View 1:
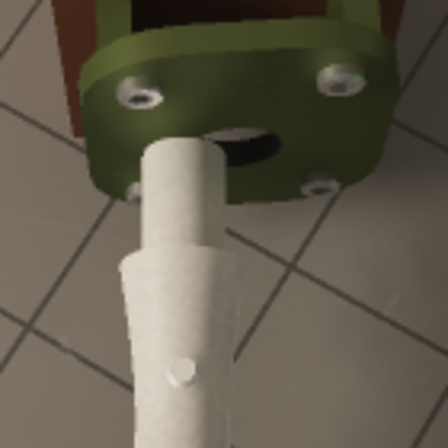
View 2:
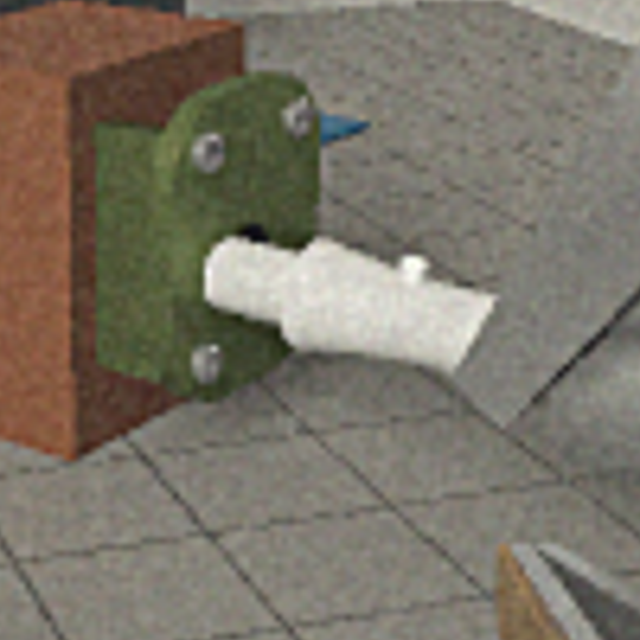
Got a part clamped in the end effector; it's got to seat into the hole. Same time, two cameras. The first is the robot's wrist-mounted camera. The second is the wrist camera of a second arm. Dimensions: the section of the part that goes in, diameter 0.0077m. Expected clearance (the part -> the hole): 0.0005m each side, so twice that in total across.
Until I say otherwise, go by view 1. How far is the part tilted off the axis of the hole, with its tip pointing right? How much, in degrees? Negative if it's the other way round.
4

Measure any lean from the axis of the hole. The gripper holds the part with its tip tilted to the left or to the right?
The tip is tilted to the right.

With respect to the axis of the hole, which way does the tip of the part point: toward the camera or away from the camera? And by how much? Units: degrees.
0 degrees
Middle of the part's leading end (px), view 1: (184, 153)
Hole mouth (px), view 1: (235, 147)
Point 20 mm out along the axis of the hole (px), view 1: (250, 350)
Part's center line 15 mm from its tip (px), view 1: (183, 303)
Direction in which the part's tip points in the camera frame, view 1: [0.03, -0.94, 0.34]
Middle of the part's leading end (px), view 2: (225, 273)
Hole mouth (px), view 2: (248, 262)
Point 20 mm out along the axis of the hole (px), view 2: (413, 299)
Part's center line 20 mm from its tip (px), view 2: (385, 313)
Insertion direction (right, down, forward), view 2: [-0.76, -0.18, 0.62]
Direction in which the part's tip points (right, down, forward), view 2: [-0.72, -0.19, 0.67]
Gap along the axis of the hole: 0.3 mm
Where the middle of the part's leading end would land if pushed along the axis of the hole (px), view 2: (222, 272)
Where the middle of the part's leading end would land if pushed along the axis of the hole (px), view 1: (183, 150)
